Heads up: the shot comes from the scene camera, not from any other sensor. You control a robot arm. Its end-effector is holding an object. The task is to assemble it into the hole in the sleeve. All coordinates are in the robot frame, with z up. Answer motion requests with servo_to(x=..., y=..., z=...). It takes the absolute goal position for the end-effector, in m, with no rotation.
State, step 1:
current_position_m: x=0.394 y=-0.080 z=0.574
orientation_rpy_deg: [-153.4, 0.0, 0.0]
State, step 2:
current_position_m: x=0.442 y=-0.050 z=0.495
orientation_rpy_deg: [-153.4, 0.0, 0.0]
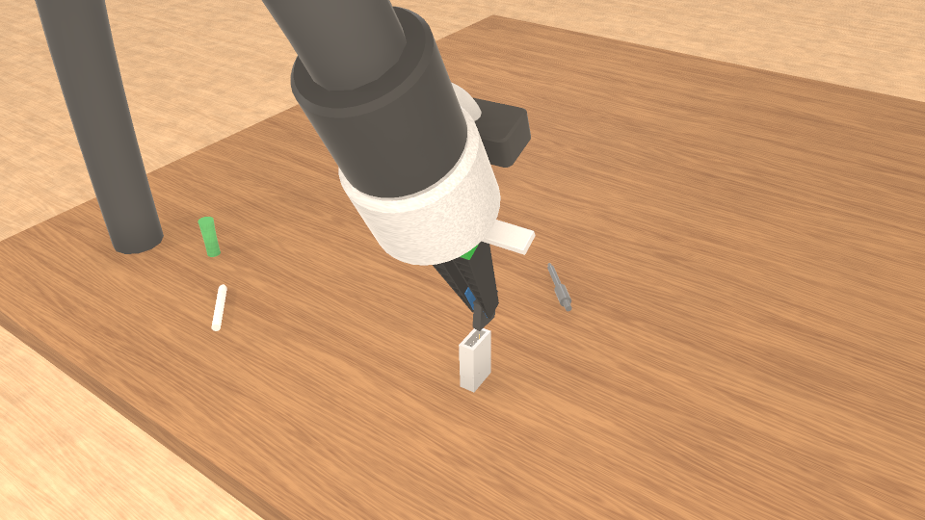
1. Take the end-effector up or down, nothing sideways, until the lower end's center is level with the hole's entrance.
servo_to(x=0.442, y=-0.050, z=0.489)
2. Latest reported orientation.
[-153.4, 0.0, 0.0]
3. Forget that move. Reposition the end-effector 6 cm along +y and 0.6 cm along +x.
servo_to(x=0.448, y=0.010, z=0.495)
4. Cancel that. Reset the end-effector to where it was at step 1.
servo_to(x=0.394, y=-0.080, z=0.574)
